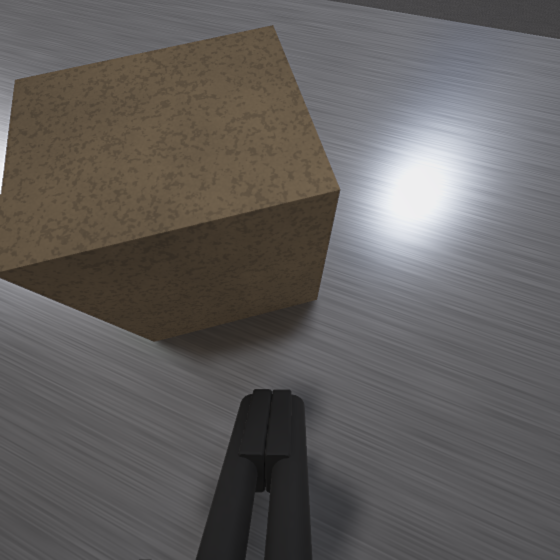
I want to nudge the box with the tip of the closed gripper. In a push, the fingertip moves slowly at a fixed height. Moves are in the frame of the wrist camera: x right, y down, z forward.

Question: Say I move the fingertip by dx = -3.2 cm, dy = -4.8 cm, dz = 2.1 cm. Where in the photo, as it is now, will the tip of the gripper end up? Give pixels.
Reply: [209, 291]

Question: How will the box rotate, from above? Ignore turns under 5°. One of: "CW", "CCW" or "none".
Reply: CW
